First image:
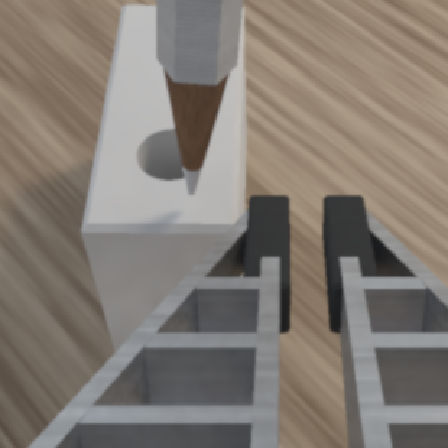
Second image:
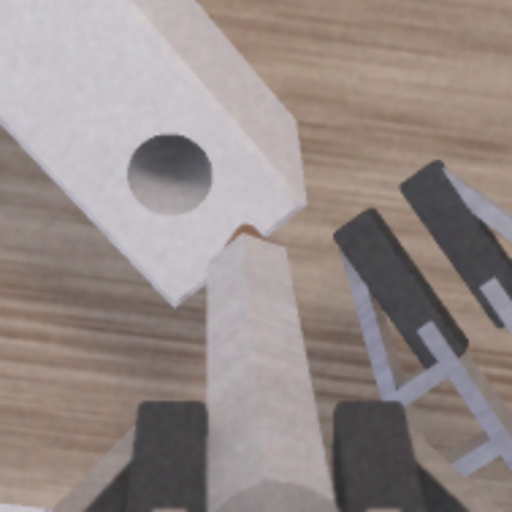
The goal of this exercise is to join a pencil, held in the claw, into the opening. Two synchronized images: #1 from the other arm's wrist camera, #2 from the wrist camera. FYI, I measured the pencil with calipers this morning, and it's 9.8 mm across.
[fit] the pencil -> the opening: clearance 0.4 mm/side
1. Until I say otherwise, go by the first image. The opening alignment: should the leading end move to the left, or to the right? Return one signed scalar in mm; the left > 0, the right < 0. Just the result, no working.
+2.2
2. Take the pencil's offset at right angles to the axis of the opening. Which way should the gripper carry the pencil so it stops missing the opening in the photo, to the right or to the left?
It should carry it to the left.
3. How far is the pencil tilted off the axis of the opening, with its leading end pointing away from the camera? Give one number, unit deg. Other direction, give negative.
-4
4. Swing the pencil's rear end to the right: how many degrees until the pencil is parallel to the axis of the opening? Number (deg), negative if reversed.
-6
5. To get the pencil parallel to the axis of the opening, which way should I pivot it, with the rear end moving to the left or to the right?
Left
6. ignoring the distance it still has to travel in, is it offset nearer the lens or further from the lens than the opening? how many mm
nearer the lens, 10.4 mm
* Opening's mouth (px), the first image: (171, 153)
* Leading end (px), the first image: (191, 192)
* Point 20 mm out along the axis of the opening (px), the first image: (159, 53)
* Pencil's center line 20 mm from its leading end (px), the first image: (196, 81)
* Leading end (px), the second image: (245, 223)
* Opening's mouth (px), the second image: (170, 175)
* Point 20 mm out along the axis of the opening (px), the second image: (162, 235)
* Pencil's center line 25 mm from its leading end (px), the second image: (251, 282)
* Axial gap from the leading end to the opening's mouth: 2.9 mm
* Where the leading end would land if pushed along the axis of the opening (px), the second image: (245, 215)
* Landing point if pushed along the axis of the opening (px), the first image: (192, 205)
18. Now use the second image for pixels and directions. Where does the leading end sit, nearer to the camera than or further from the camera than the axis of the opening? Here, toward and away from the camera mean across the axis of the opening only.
Further
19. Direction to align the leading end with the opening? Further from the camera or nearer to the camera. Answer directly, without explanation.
Nearer
